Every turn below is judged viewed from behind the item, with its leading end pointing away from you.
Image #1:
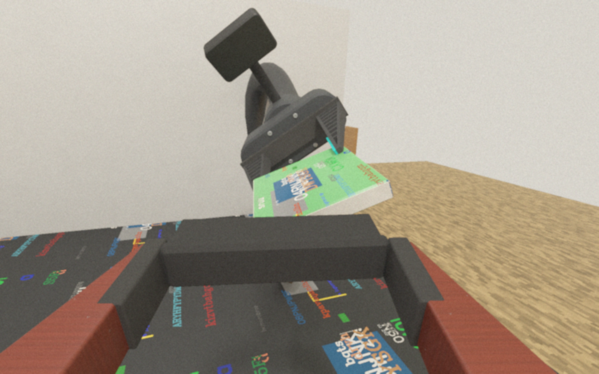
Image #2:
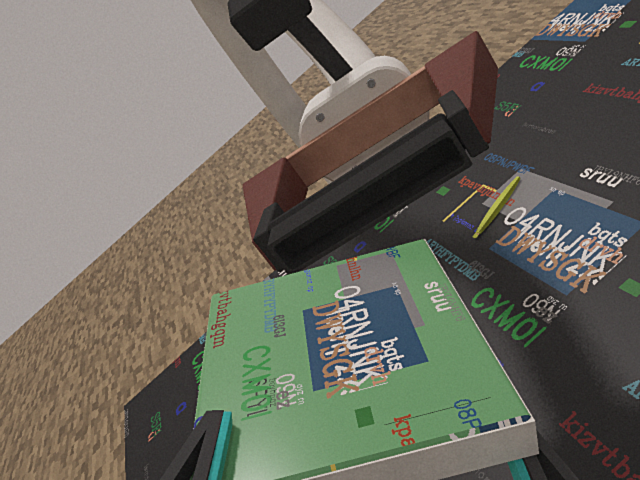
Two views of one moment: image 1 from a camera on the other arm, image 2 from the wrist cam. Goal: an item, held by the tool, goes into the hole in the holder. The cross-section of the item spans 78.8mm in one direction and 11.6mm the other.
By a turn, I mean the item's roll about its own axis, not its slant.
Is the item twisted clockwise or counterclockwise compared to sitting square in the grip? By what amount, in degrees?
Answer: Counterclockwise, 14°

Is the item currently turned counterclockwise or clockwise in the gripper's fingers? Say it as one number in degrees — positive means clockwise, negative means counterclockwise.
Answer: -14
